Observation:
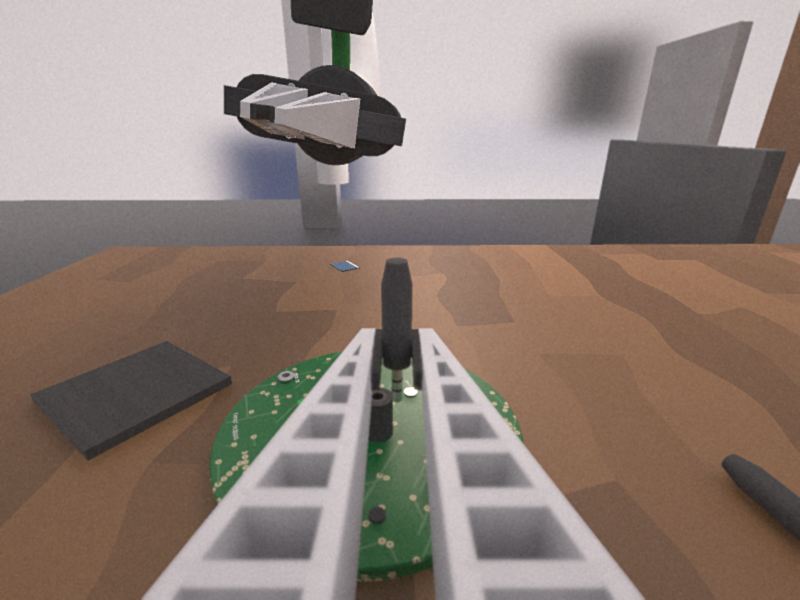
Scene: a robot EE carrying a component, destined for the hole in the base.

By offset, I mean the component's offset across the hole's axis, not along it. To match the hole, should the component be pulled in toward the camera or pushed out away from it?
Pushed out
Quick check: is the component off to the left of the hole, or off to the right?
It's off to the right.
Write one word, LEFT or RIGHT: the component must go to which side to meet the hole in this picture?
LEFT
